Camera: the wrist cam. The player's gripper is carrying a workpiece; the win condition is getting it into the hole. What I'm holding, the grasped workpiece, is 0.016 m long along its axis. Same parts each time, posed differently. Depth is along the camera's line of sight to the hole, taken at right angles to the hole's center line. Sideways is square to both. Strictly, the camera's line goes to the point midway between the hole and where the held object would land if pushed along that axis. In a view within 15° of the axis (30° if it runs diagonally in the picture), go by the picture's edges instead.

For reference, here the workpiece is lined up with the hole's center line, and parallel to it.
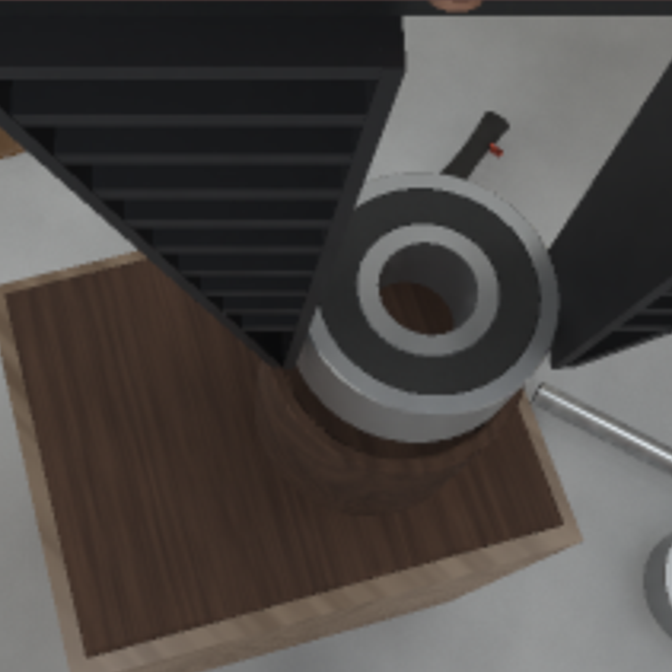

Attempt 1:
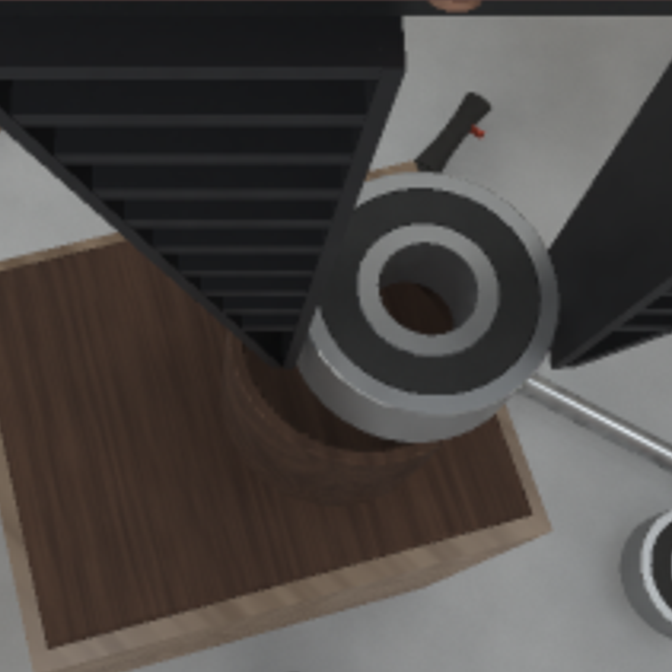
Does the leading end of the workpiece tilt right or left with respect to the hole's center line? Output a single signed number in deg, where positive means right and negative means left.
+1
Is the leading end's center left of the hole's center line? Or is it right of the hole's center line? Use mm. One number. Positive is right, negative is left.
+6
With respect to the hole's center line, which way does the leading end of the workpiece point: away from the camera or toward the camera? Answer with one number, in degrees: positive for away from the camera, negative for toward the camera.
-1
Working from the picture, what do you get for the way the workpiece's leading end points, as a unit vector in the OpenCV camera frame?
[0.00, 0.35, 0.94]
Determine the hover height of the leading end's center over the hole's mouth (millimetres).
6

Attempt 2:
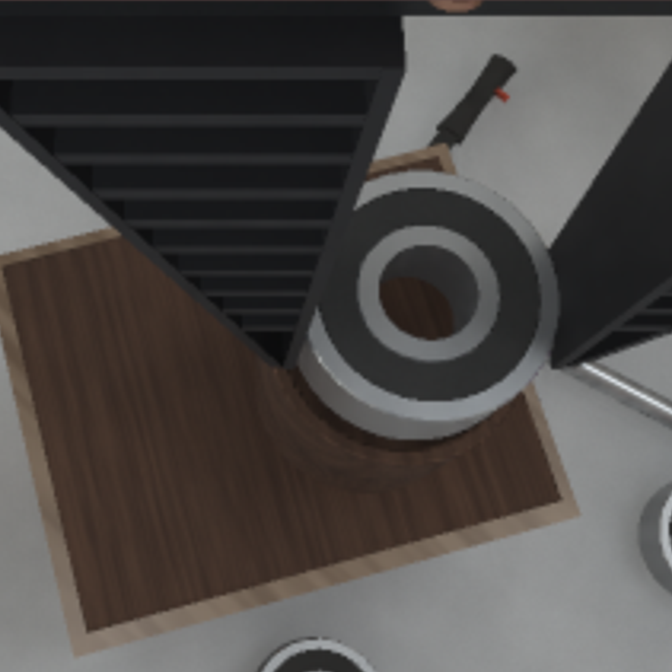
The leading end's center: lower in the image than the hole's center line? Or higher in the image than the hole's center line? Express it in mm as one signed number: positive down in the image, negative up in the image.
0
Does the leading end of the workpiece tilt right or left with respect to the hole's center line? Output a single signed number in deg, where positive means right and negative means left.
0
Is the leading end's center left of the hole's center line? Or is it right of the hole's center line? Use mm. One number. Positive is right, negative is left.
0
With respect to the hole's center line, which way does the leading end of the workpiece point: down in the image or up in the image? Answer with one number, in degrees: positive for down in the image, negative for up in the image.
0
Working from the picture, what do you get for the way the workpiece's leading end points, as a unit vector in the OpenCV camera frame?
[0.00, 0.28, 0.96]
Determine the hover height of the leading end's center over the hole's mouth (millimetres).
7

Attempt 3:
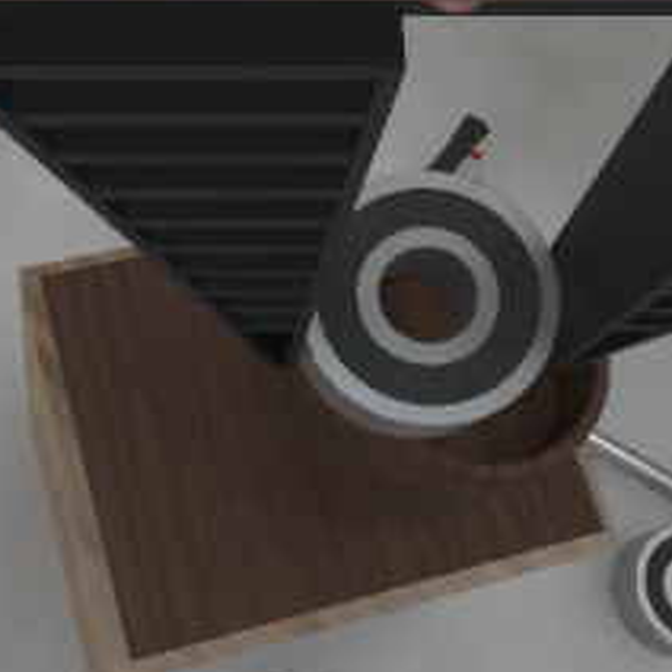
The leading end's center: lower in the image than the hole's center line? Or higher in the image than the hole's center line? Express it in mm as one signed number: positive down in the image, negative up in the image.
-3
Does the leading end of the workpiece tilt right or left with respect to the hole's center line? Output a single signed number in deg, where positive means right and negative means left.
+8
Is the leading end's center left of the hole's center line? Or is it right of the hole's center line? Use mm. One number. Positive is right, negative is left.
-15
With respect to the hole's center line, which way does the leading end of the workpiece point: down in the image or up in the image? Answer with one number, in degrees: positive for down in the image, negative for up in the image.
-7
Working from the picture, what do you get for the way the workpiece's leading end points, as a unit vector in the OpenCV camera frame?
[0.03, 0.22, 0.97]
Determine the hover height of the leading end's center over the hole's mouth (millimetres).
5

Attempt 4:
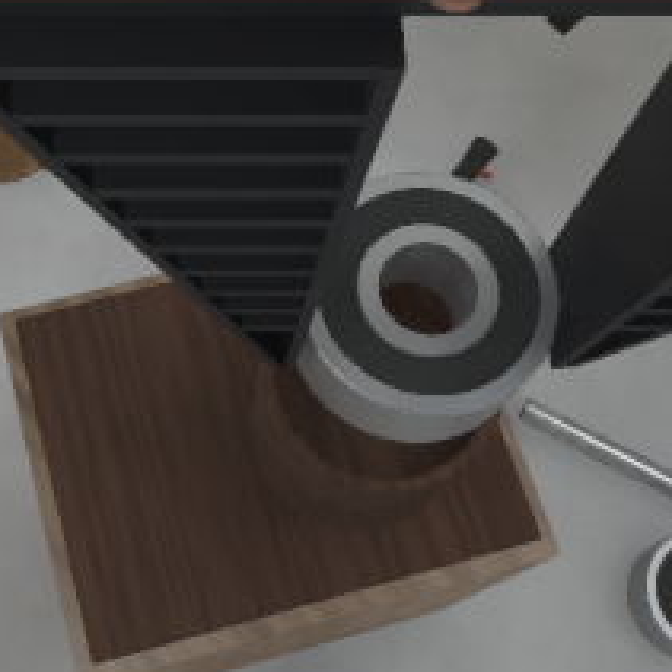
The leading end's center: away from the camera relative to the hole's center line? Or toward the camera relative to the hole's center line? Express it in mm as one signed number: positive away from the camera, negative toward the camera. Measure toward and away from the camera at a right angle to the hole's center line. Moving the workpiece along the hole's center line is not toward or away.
0
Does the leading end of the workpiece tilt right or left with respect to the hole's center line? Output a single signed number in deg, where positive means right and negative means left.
0
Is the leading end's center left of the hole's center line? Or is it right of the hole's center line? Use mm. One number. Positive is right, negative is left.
0
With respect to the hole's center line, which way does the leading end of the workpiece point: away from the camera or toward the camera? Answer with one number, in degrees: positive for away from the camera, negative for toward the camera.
0
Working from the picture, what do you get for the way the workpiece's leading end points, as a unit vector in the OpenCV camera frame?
[0.00, 0.35, 0.94]
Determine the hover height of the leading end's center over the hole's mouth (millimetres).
25

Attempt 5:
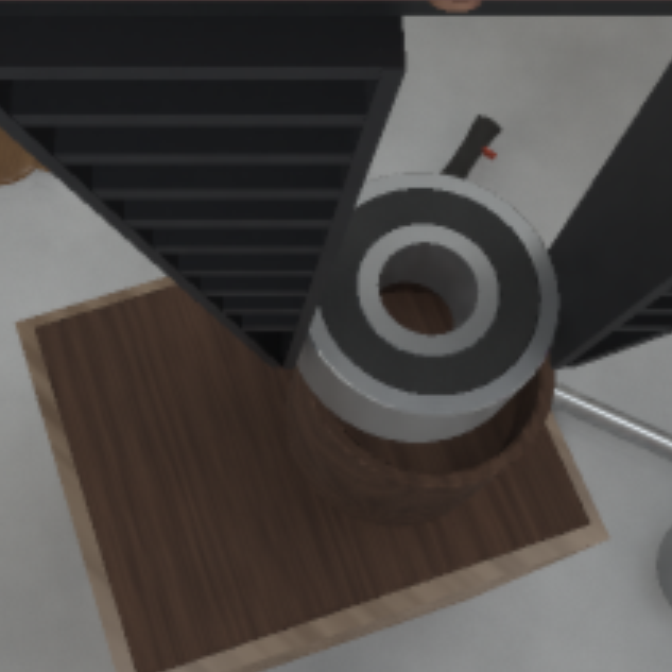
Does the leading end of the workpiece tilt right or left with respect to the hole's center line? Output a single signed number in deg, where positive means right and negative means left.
0
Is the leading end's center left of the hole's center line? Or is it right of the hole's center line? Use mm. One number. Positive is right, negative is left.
-6
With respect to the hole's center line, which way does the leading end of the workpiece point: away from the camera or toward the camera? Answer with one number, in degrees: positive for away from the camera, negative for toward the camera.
0
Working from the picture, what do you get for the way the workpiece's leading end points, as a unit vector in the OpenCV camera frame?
[0.00, 0.35, 0.94]
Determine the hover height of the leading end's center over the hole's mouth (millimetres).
18

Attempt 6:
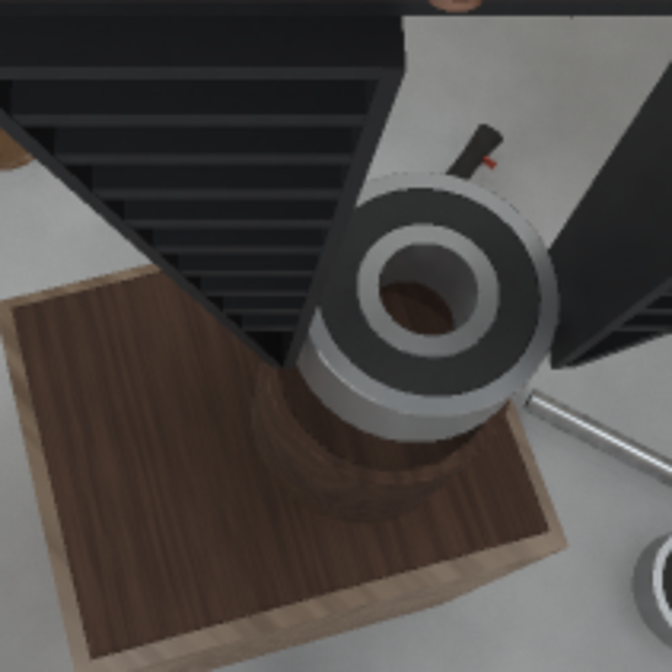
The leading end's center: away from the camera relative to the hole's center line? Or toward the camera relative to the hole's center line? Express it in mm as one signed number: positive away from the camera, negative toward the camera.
0
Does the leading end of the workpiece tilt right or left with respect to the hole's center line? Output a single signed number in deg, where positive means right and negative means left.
0
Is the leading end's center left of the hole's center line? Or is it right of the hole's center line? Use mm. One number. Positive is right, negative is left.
0
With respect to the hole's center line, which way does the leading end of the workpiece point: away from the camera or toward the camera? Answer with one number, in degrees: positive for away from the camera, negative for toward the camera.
+1
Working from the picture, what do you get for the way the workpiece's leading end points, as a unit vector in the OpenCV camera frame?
[0.00, 0.34, 0.94]
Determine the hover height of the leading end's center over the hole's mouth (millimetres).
19

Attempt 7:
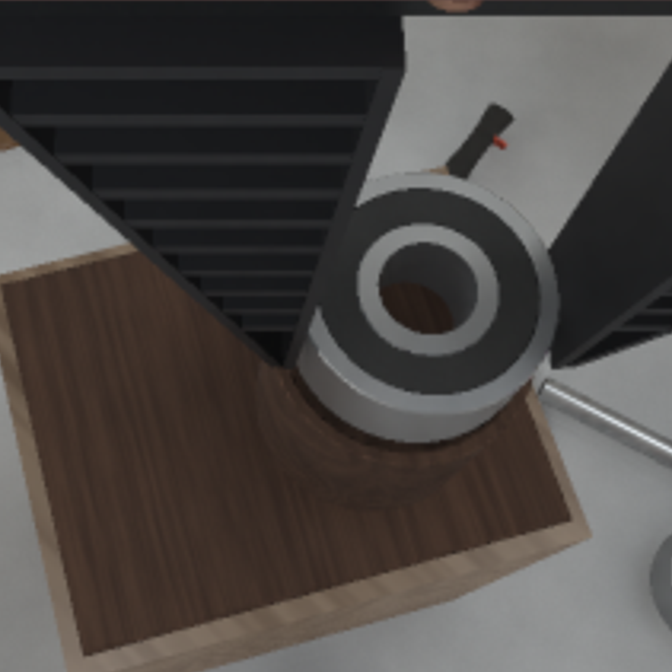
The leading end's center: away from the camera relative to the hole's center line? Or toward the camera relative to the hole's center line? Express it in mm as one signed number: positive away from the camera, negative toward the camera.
0
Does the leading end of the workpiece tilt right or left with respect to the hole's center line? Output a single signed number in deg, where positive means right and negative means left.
0
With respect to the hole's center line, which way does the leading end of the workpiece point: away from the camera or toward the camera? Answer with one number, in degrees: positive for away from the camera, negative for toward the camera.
0
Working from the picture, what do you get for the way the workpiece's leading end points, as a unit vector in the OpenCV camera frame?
[0.00, 0.36, 0.93]
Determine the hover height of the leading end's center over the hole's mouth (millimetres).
5
